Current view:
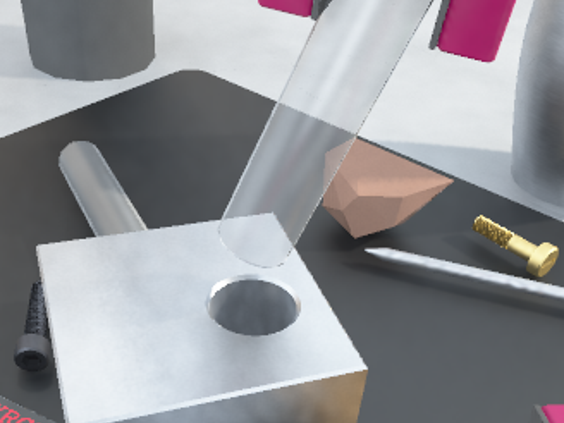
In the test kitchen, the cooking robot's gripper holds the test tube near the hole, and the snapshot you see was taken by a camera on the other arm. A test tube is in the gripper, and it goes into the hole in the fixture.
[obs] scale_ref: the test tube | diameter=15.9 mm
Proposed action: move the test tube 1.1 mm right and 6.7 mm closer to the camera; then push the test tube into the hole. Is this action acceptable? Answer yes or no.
No. Swing the test tube's top 22° left and 4° closer to the camera, pivoting on its lower end. Then make that move, and push it straight in.
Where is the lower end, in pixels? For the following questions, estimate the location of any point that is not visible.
(251, 245)
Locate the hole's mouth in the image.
(253, 303)
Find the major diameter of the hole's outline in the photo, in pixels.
88 px
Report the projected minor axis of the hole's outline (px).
56 px
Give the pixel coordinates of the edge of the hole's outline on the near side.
(252, 332)
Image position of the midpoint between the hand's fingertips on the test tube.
(382, 17)
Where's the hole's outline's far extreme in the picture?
(254, 276)
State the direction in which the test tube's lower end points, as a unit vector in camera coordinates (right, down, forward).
[-0.42, 0.69, 0.59]
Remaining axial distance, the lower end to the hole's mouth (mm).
10.1 mm
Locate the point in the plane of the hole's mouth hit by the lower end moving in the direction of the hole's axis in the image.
(249, 283)
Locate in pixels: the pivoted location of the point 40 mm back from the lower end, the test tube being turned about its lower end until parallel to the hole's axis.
(260, 52)
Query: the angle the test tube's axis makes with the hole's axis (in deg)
22°
